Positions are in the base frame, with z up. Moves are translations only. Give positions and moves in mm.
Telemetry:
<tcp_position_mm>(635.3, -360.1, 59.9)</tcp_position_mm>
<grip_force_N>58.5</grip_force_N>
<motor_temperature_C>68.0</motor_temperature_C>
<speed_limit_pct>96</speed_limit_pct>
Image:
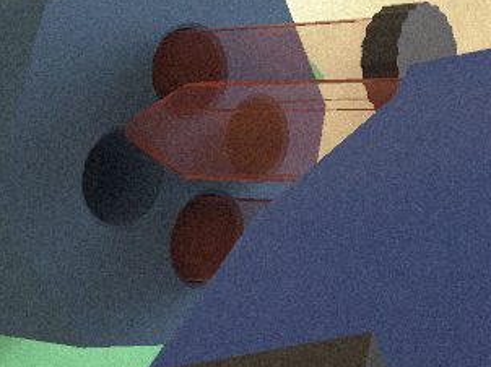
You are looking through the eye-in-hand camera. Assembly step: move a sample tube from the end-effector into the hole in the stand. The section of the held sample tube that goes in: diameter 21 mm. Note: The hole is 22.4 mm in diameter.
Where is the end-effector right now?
(635.3, -360.1, 59.9)
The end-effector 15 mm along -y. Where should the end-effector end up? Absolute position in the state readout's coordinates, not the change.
(635.3, -375.1, 59.9)
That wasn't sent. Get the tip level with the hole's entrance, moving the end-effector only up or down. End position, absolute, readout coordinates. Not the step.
(635.3, -360.1, 56.9)
